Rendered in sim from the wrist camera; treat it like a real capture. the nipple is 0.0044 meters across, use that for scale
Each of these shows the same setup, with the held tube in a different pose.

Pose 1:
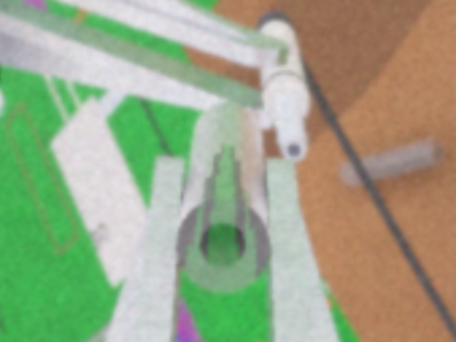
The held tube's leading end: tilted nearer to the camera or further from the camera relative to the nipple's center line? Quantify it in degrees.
Further, 5°
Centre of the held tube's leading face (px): (227, 135)
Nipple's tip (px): (294, 150)

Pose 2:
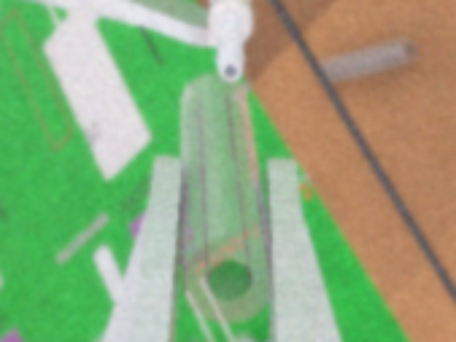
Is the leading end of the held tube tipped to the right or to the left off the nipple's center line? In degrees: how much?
Left, 3°
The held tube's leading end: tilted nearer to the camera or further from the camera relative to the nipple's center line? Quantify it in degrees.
Further, 1°
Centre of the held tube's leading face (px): (213, 104)
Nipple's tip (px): (230, 71)

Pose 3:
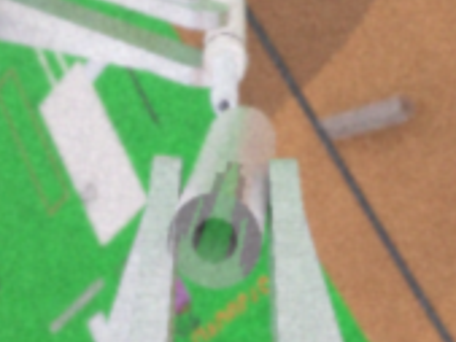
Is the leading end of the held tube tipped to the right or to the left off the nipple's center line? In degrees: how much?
Right, 4°
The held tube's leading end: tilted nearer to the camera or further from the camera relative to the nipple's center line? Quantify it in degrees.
Further, 9°
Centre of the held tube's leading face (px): (242, 139)
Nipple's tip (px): (224, 106)

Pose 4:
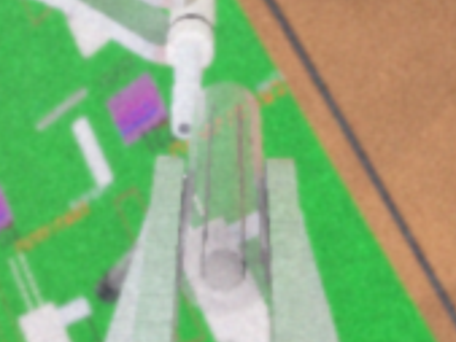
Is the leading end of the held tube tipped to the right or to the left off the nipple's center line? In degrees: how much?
Right, 1°
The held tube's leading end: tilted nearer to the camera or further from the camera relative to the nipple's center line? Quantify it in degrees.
Further, 13°
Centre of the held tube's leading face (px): (225, 113)
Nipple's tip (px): (184, 128)

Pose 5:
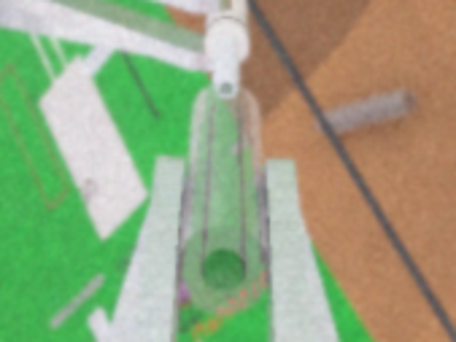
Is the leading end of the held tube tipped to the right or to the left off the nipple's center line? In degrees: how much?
0°
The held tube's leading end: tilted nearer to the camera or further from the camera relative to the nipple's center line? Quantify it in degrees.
0°
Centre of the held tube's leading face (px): (225, 113)
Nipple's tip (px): (226, 88)

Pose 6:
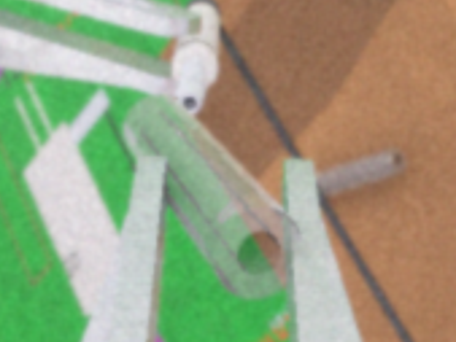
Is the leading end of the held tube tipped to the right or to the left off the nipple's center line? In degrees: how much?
Left, 17°
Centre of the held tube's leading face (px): (156, 127)
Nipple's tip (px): (189, 103)

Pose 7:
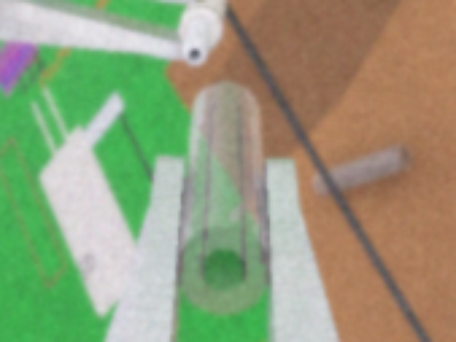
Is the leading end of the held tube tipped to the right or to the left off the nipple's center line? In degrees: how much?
Left, 1°
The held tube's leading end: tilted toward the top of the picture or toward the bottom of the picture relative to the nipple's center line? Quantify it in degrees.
Up, 6°
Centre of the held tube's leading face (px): (225, 113)
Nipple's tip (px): (194, 54)

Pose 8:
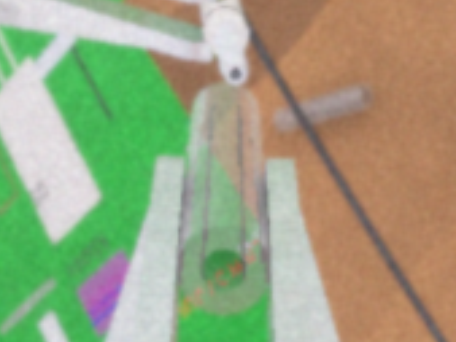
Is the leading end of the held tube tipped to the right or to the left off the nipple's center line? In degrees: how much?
Right, 4°
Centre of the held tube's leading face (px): (225, 113)
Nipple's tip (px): (235, 74)
